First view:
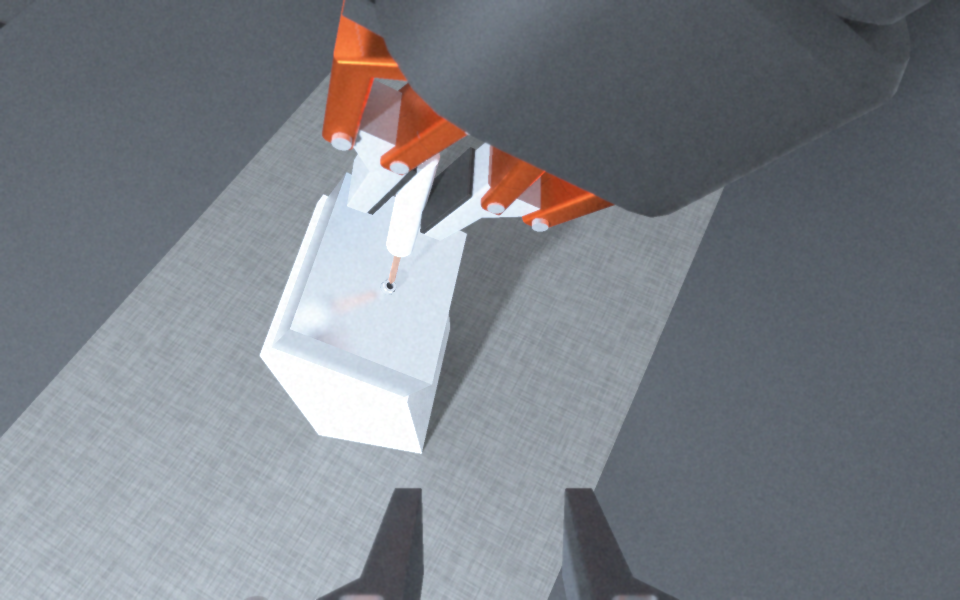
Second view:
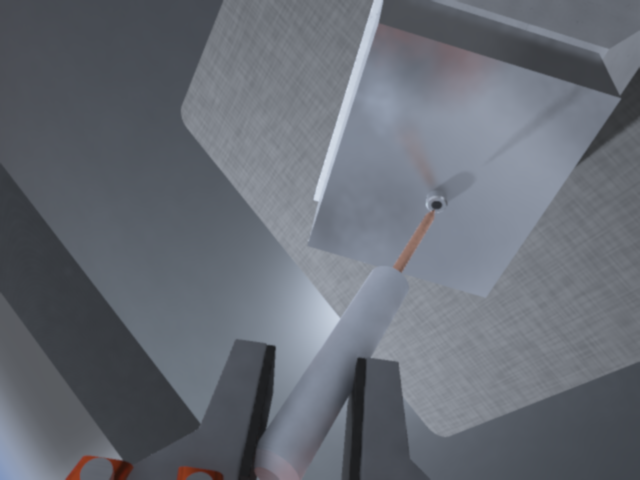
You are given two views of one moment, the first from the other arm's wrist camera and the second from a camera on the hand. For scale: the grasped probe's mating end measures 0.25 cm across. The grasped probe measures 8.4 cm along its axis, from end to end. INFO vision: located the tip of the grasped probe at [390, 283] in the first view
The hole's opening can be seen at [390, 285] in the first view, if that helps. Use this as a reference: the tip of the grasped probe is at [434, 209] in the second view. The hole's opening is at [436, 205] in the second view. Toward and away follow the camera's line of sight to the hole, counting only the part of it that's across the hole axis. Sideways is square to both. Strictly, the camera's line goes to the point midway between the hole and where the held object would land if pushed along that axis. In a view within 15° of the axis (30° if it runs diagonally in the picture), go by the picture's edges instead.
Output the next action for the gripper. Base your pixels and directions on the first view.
Swing the grasped probe's back end 15° down in the image and 11° away from the camera, pivoting on its tip. Shift the grasped probe 0.5 mm away from the camera. Then slide it straight in.
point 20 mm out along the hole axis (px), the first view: [413, 267]
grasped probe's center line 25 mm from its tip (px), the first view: [398, 253]
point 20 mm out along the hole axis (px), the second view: [436, 255]
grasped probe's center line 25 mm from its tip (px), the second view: [400, 265]
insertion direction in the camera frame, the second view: [0.15, -0.66, 0.74]
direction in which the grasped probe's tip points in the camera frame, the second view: [0.46, -0.56, 0.69]
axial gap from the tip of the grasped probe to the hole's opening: 2.1 mm
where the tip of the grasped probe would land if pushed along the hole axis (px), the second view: [434, 205]
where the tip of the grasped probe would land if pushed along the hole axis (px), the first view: [388, 285]
